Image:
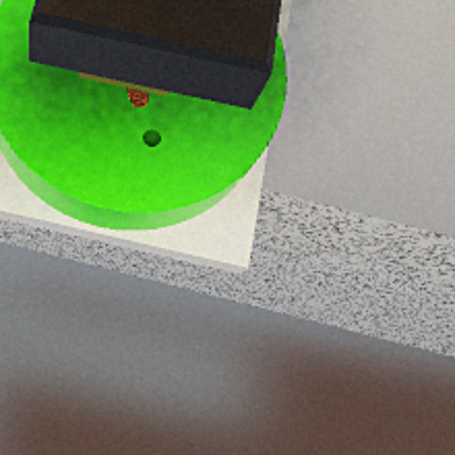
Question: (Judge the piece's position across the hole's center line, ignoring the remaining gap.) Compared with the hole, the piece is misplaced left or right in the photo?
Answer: Left
